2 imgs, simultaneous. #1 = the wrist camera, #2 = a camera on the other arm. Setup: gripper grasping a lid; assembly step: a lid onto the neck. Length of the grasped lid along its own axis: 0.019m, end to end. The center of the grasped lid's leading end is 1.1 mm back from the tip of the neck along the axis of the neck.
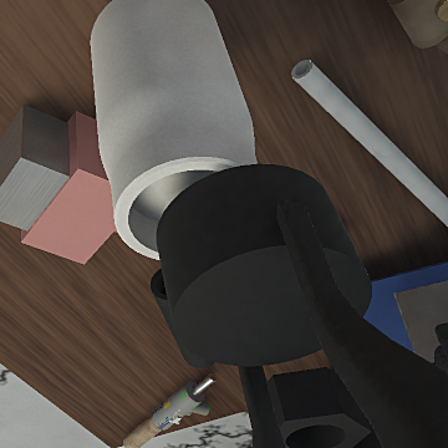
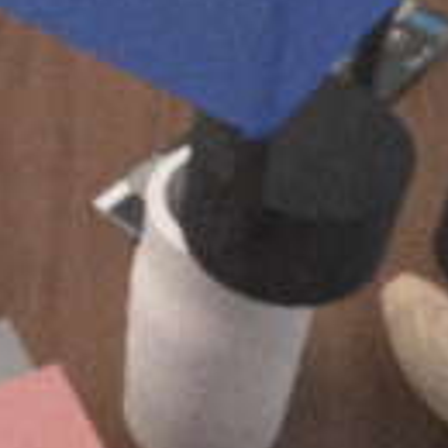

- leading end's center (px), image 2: (283, 228)
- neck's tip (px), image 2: (236, 197)
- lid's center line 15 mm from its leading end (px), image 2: (300, 159)
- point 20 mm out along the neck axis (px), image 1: (210, 303)
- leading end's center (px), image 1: (242, 228)
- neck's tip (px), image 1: (191, 215)

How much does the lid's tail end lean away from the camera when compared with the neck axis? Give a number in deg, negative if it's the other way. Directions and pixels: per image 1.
-1
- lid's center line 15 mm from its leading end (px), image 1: (263, 290)

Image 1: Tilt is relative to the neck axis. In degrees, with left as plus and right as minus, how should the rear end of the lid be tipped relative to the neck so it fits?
+2°

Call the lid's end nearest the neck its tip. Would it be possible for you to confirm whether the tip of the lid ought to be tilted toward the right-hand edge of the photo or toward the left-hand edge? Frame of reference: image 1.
It ought to be tilted toward the right-hand edge.

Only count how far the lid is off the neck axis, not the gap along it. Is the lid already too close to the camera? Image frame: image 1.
No

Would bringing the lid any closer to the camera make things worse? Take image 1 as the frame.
No

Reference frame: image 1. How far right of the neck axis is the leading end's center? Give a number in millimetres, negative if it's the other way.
+8.7
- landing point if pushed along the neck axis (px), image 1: (241, 224)
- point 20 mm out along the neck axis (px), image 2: (251, 104)
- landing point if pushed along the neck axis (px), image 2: (282, 233)
